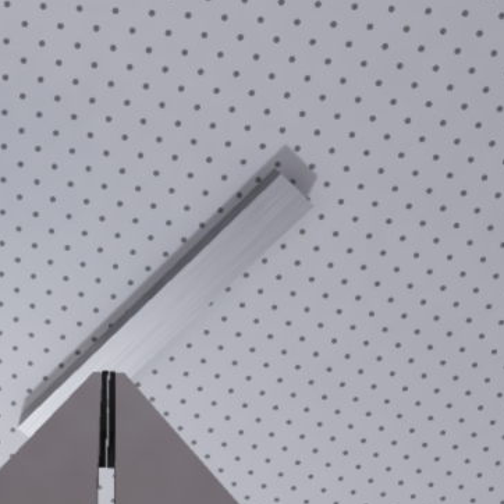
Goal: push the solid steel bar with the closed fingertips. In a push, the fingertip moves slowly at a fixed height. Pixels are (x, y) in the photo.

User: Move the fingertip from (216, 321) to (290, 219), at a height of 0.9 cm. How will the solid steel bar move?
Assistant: It slides along with almost no turn.
